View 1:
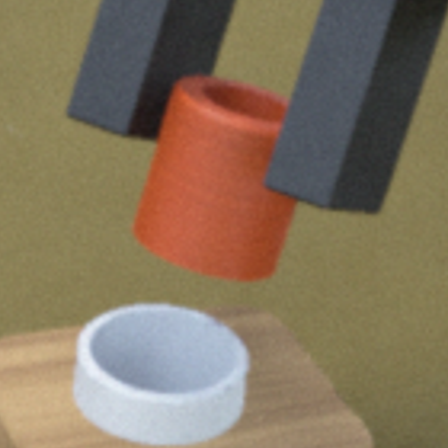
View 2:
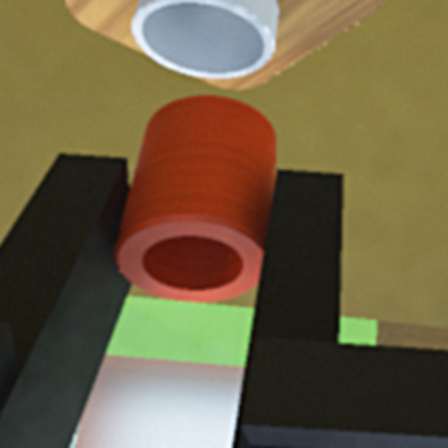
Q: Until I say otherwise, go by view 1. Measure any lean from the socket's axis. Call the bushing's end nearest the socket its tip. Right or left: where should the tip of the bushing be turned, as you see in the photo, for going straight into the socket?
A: right

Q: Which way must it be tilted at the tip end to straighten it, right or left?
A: right

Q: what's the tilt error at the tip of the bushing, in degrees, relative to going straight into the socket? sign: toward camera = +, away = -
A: +11°

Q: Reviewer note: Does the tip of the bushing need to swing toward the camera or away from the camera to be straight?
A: The tip needs to swing 11° away from the camera.

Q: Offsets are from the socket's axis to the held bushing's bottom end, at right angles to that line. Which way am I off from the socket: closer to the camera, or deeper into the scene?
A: Closer to the camera.

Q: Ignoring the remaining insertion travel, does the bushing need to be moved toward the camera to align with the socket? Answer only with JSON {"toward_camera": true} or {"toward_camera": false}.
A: {"toward_camera": false}

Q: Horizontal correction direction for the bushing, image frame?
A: left

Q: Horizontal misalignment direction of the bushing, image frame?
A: right
